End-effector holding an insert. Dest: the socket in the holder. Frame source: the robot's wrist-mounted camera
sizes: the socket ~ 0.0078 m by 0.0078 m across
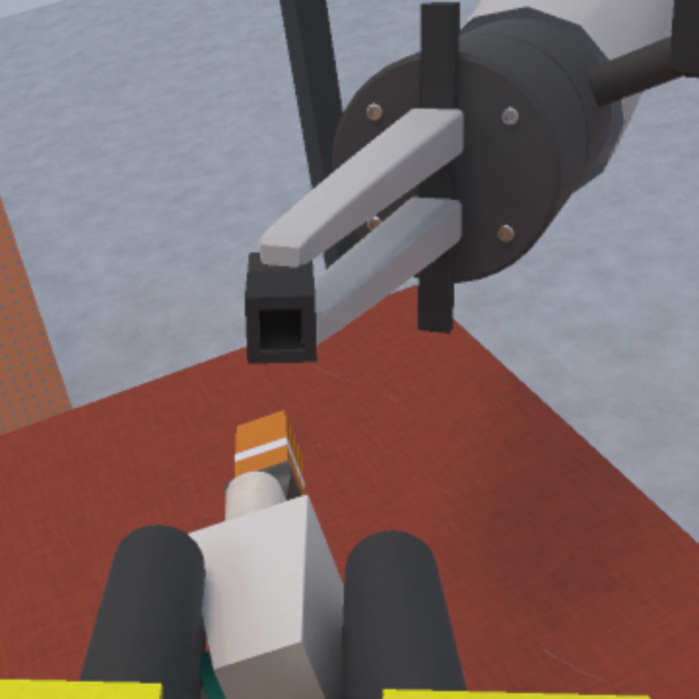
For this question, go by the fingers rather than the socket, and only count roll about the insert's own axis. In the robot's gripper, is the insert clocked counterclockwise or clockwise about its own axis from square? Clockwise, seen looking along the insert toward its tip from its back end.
Counterclockwise
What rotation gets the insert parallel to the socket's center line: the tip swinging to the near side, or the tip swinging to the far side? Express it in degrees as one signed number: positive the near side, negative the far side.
1
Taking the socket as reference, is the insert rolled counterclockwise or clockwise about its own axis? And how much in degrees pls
Counterclockwise, 18 degrees
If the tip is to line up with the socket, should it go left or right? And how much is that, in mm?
Right, 2 mm
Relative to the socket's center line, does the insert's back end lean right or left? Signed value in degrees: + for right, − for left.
1
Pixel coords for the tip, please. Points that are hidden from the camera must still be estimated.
[269, 439]
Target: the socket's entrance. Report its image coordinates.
[281, 330]
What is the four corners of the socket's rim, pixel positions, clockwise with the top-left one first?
[259, 311], [301, 309], [302, 349], [260, 350]
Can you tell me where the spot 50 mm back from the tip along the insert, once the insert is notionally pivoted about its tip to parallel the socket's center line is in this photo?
[262, 649]
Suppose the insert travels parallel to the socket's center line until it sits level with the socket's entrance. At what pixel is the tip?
[272, 327]
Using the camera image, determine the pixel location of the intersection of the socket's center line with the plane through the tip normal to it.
[279, 442]
